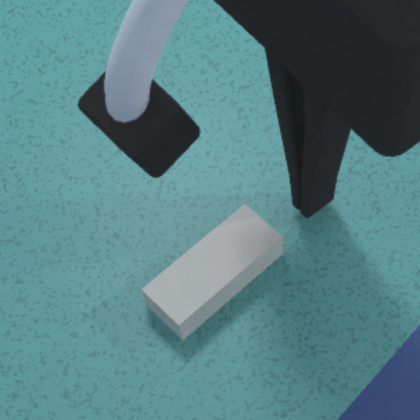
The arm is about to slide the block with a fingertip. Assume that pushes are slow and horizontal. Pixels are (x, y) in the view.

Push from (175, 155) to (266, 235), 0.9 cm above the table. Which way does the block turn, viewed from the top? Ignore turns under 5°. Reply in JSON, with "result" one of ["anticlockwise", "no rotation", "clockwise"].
{"result": "clockwise"}
